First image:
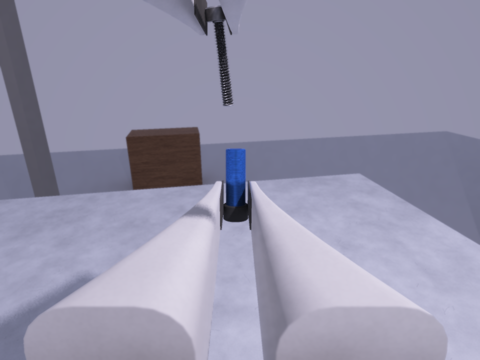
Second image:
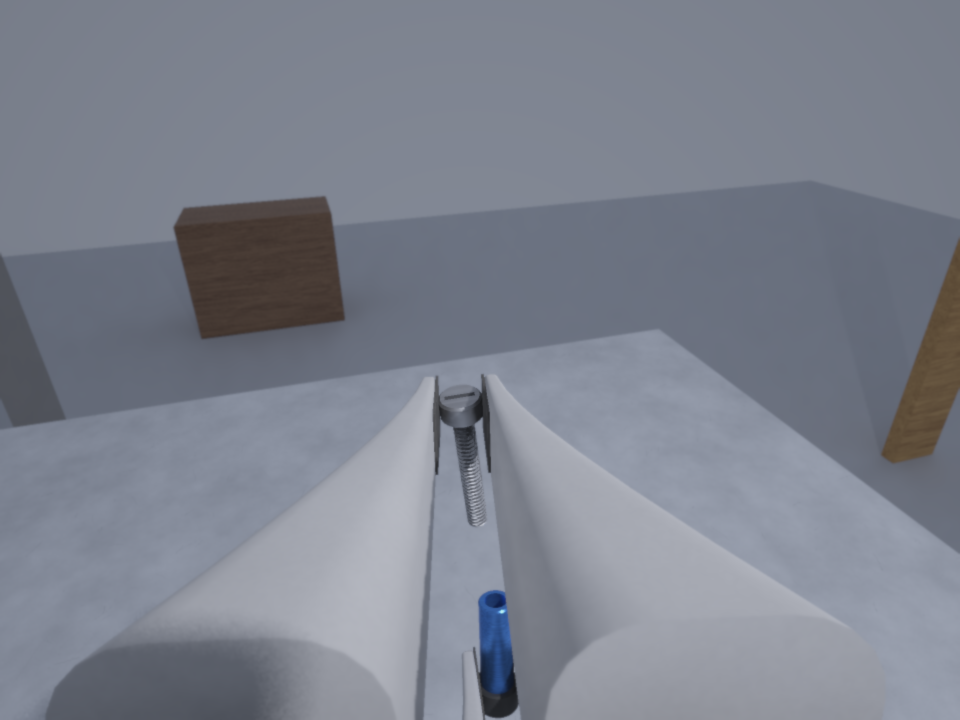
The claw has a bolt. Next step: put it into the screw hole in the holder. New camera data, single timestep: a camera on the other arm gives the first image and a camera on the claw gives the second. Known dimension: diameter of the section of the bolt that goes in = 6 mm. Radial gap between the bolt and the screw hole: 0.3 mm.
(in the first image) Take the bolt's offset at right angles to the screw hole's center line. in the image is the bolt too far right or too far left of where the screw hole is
too far left
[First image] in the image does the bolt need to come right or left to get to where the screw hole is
right
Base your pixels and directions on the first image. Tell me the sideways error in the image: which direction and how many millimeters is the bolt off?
Left, 4 mm
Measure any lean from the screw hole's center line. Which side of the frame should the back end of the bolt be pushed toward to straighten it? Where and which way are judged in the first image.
Right
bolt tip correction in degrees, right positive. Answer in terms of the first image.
-6.5
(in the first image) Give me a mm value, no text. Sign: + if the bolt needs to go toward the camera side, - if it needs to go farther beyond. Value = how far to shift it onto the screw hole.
8
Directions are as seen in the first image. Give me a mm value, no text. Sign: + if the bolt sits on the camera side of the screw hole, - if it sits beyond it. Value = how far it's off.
-8
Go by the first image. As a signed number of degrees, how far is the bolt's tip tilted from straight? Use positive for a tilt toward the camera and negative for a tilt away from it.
-15.8°
